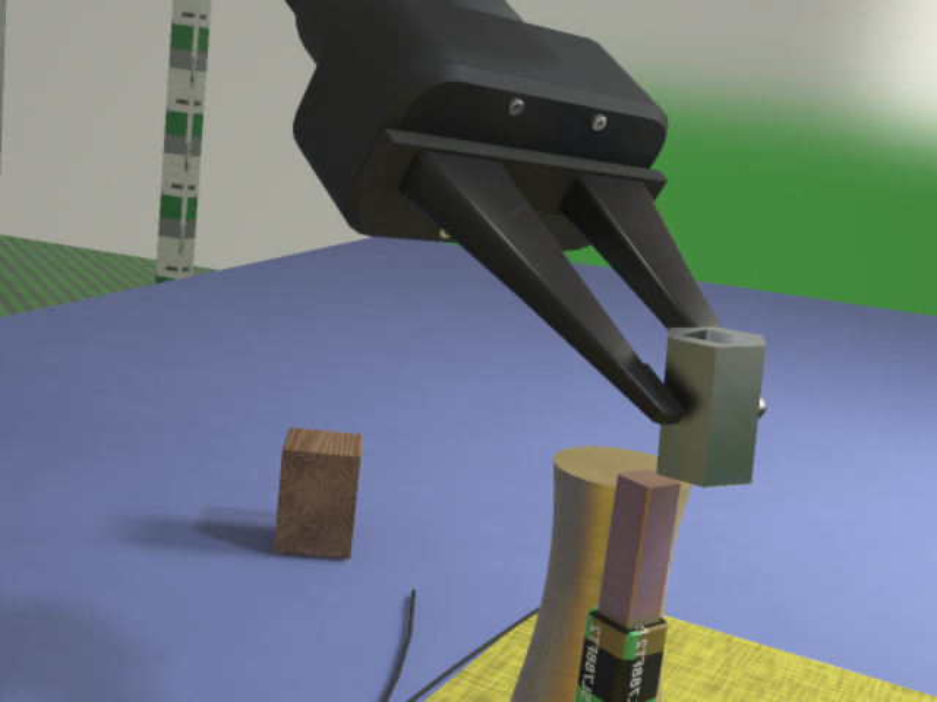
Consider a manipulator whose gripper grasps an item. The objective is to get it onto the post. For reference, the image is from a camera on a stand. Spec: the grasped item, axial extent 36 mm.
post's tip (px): (649,478)
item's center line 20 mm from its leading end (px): (710,397)
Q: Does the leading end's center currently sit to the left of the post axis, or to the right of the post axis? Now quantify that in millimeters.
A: 13.6 mm right
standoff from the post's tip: 6.9 mm
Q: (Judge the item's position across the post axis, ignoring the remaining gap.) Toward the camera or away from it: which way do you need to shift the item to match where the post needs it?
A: Away
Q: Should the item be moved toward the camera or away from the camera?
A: away from the camera
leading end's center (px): (703,471)
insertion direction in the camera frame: [-0.12, 0.97, 0.20]
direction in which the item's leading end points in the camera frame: [-0.05, 0.98, 0.21]
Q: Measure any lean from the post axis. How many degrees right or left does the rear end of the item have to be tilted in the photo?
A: 3.7° right.
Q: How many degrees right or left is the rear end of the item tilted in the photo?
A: 3.7° left.
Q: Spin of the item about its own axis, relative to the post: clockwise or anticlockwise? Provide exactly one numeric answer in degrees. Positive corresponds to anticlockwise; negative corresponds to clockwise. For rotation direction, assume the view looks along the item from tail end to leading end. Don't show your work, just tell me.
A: +11.4
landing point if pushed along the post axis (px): (699,496)
